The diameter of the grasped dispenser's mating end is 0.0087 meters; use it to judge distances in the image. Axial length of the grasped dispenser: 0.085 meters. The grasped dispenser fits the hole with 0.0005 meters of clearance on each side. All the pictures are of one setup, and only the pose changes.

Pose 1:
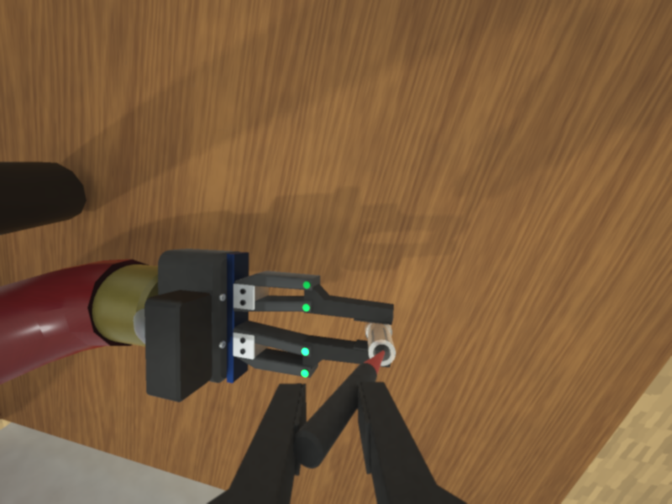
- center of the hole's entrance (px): [381, 352]
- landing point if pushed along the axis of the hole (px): [382, 350]

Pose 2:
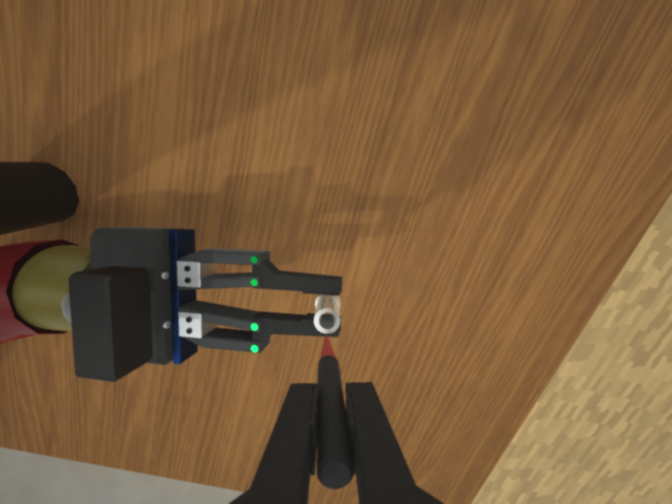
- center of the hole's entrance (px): [327, 320]
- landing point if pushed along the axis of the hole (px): [326, 335]

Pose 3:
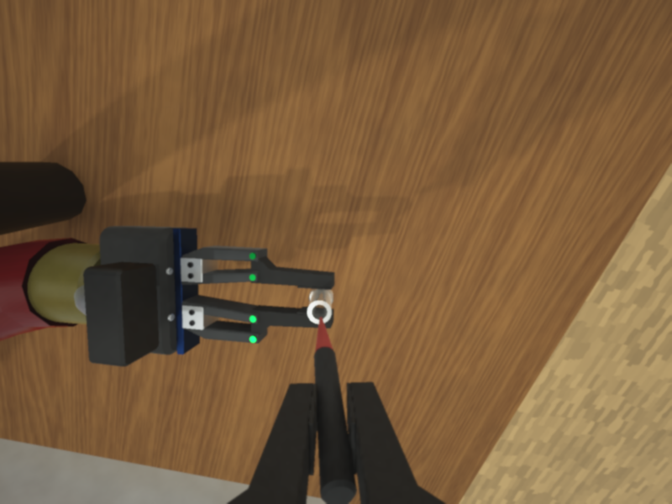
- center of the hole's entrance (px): [319, 312]
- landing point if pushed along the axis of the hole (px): [321, 308]

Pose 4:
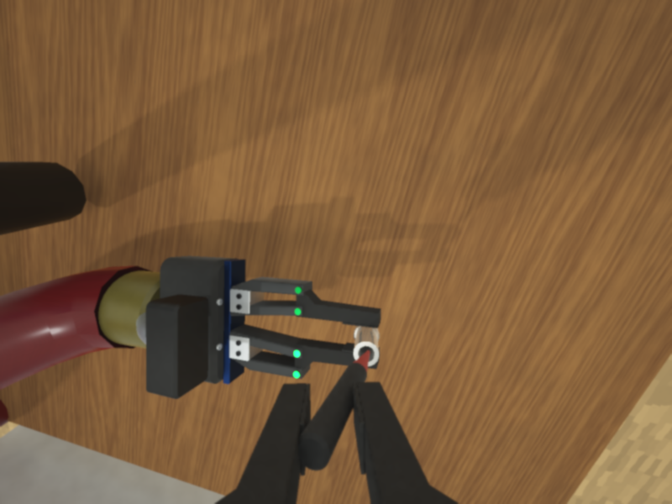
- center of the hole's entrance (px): [366, 354]
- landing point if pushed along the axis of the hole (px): [368, 345]

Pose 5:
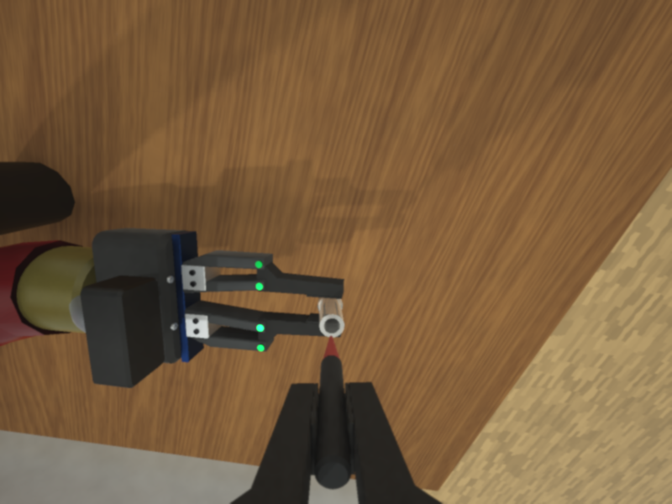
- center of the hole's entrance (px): [332, 325]
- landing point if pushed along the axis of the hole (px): [330, 328]
